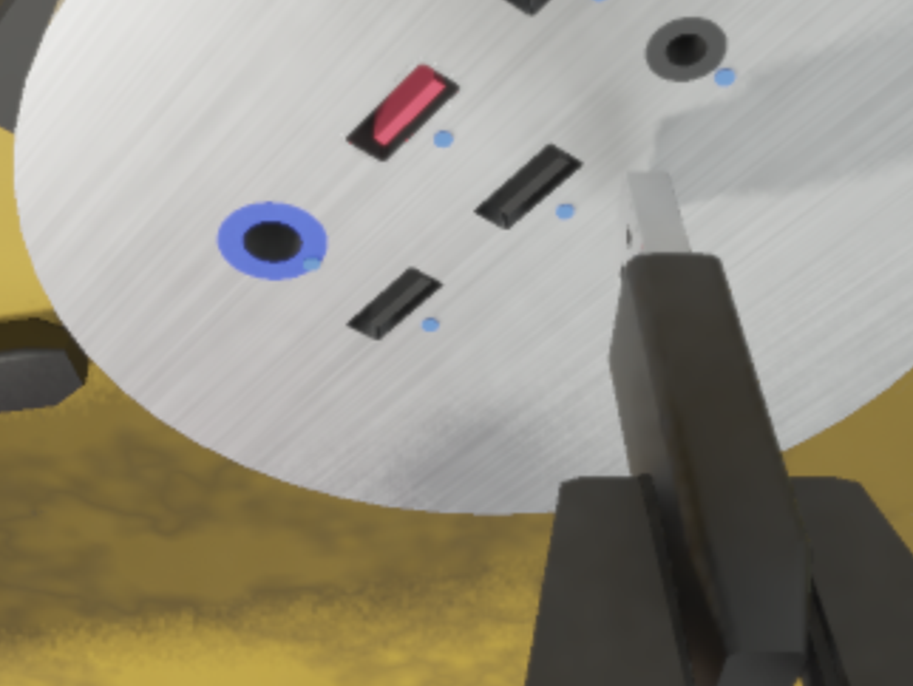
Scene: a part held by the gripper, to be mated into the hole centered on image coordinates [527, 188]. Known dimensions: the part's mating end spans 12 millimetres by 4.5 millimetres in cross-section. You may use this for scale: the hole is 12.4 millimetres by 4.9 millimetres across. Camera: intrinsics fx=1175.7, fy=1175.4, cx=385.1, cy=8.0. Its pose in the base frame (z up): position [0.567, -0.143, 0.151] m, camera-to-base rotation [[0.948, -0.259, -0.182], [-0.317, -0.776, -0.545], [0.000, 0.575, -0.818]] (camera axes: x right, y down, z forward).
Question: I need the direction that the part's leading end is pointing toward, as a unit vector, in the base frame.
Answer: [0.00, 0.02, -1.00]
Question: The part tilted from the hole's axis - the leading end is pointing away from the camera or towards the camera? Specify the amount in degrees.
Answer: towards, 1°
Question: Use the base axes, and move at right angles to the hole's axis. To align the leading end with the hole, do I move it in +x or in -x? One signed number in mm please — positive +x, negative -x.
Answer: -10.4
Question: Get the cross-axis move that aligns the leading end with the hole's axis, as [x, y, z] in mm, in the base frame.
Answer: [-10.4, 1.8, 0.0]
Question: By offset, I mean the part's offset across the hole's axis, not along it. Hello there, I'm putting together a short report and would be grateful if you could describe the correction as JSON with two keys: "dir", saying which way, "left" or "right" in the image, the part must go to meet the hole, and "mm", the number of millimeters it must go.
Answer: {"dir": "left", "mm": 10.5}
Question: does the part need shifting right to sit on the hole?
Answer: no
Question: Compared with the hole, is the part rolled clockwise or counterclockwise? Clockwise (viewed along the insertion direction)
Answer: counterclockwise
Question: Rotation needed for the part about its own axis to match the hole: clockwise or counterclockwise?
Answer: clockwise
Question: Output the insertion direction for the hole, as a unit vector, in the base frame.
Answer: [0.00, 0.00, -1.00]
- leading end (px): (638, 213)
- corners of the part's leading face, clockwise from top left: (622, 170), (669, 169), (652, 254), (609, 254)
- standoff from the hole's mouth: 5.3 mm
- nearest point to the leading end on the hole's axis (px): (532, 224)
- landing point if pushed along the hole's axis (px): (629, 176)
